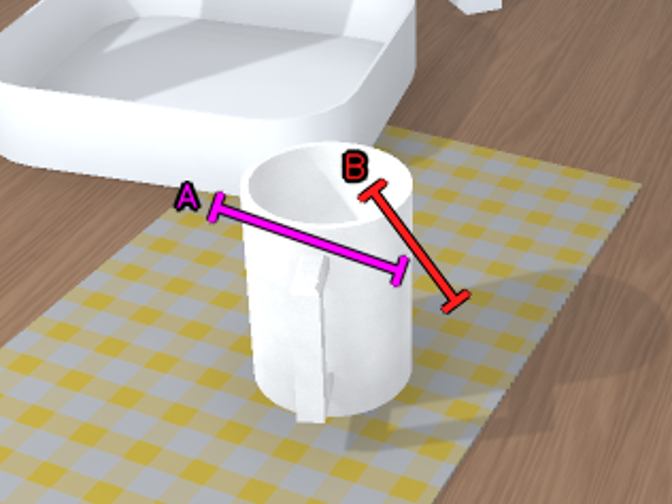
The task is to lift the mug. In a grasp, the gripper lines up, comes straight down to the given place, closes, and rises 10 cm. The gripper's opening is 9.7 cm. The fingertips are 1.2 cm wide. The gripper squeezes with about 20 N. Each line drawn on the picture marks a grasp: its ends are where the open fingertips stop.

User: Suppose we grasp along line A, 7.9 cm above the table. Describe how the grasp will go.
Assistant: It's held firmly, and lifts cleanly.
